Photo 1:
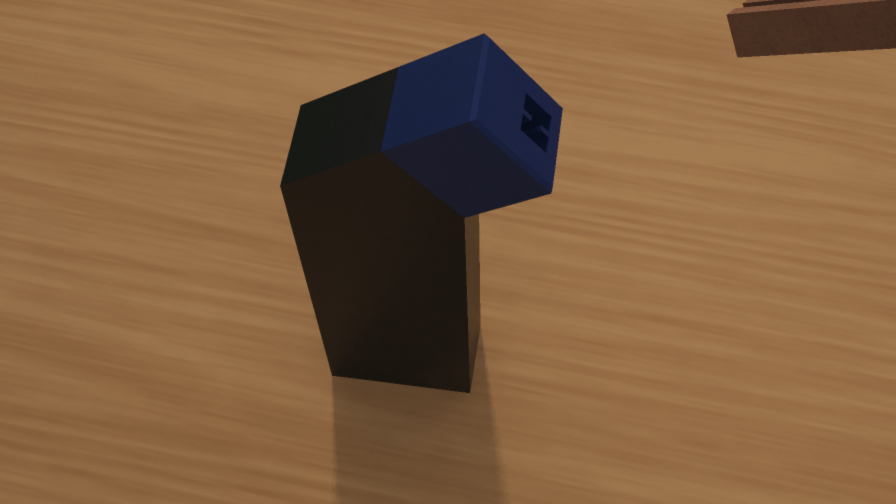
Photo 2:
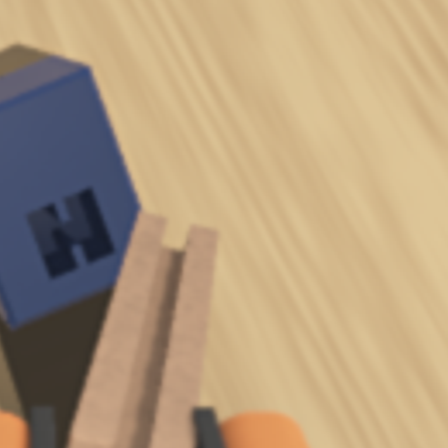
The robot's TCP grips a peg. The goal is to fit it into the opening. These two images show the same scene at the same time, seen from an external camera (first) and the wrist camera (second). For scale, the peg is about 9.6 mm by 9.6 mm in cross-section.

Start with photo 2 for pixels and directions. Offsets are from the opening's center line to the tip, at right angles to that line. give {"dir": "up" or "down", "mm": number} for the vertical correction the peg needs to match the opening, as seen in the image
{"dir": "down", "mm": 6.3}
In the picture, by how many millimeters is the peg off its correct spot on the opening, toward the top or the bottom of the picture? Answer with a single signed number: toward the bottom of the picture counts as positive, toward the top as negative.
-6.3 mm
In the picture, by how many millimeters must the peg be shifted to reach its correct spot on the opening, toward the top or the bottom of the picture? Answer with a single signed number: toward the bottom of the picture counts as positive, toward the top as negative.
+6.3 mm
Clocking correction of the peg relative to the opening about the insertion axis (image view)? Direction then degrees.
CCW 33 deg
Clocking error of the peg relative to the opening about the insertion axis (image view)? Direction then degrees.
CW 33 deg
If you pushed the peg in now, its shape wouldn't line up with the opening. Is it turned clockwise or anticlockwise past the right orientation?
It's turned clockwise past it.
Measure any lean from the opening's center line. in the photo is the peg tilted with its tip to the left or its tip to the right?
right
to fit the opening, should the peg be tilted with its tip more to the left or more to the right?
left
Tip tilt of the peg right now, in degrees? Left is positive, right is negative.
-18°
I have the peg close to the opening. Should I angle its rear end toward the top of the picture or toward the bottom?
Top
